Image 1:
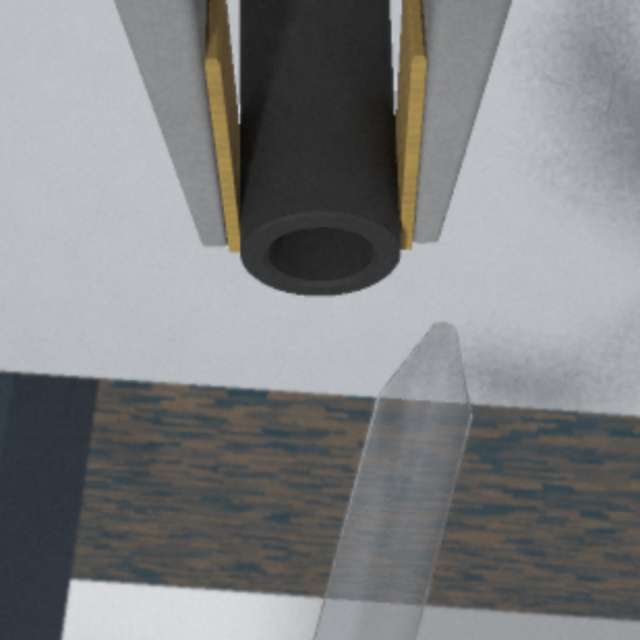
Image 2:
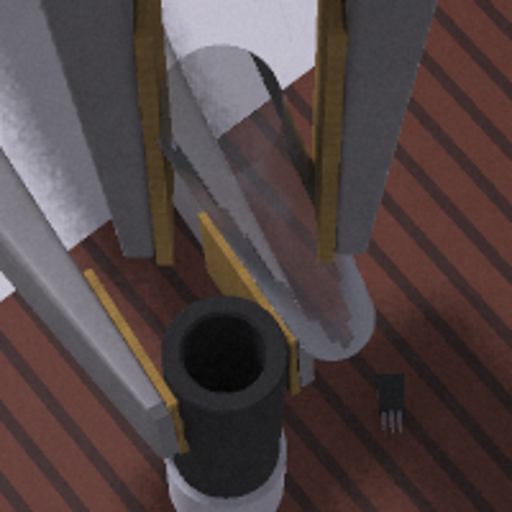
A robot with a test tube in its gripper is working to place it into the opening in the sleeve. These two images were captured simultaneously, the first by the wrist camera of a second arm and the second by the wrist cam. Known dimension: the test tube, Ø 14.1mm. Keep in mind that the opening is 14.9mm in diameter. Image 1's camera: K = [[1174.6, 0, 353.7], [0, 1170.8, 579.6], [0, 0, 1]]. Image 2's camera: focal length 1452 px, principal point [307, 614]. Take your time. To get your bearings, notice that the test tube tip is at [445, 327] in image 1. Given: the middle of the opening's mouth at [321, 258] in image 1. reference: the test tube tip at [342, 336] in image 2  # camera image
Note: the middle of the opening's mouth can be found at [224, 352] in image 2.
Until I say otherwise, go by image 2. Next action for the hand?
Tilt the test tube's back end 11° right and 13° to the far side, pivoting on its tip. Move the test tube 20 mm left and 2 mm to the near side. Then slide it straight in.
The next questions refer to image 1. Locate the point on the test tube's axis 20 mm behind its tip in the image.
[412, 453]
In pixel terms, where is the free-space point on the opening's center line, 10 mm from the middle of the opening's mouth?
[322, 323]
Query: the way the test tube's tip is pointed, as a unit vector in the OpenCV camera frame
[0.25, -0.95, 0.18]
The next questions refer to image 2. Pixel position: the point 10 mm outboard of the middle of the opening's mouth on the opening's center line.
[224, 328]
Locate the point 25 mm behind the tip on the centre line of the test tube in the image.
[322, 299]
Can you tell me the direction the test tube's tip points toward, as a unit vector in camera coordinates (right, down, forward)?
[0.15, 0.04, 0.99]
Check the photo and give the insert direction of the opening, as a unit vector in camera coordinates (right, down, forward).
[-0.05, 0.24, 0.97]
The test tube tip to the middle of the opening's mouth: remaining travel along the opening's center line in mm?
6 mm
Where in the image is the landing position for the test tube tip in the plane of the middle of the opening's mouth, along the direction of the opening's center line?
[340, 350]
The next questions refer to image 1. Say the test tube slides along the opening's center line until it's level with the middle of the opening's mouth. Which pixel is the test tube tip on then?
[443, 290]
